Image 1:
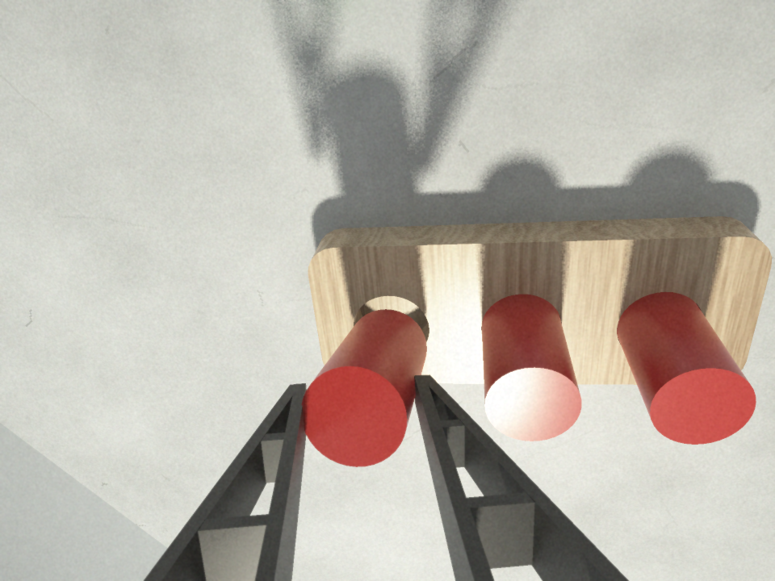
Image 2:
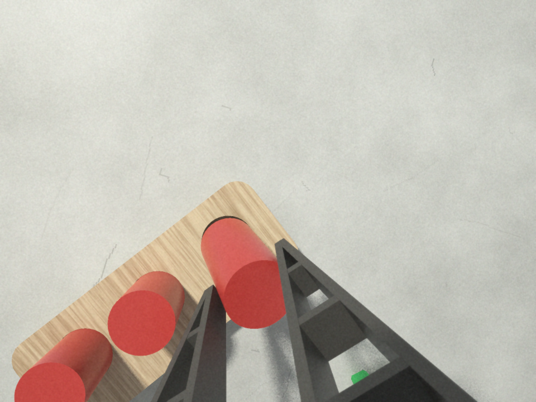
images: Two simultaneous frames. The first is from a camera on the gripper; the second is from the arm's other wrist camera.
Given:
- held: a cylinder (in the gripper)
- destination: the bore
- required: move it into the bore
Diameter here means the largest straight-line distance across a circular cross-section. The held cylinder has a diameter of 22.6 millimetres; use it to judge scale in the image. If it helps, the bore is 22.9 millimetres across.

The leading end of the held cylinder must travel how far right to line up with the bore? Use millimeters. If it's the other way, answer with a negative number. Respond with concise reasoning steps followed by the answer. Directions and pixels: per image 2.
Leading end at [228, 244], bore at [228, 242]
Gap along the axis ≈ 9.6 mm
Pushed straight in, it lands at [227, 241]
Its miss has a component of 0.1 px left
Scale that way ≈ 2.32 px/mm
Offset = 0.1 / 2.32 = 0.0 mm
Answer: 0.0
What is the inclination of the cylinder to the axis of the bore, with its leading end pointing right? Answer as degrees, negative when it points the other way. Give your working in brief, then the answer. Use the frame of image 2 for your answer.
Leading end at [228, 244]
30 mm back along its center line: [246, 273]
If it were straight, that would be at [229, 255]
The difference has a component of 16.9 px right
At about 2.95 px/mm, that's 16.9 / 2.95 = 5.7 mm
Its rear end leans asin(5.7 / 30) = 11° that way, so its leading end points left
Answer: -11
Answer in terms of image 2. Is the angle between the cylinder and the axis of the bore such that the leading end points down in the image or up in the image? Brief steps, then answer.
Leading end at [228, 244]
30 mm back along its center line: [246, 273]
If it were straight, that would be at [229, 255]
The difference has a component of 18.9 px down in the image
At about 2.94 px/mm, that's 18.9 / 2.94 = 6.4 mm
Its rear end leans asin(6.4 / 30) = 12° that way, so its leading end points up in the image
Answer: up
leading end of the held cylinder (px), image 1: [387, 347]
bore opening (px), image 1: [391, 329]
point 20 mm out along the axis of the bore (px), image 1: [383, 369]
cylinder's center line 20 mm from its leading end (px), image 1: [375, 372]
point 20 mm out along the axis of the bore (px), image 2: [228, 248]
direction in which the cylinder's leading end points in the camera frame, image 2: [-0.30, -0.23, 0.93]
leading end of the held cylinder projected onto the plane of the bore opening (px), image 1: [391, 329]
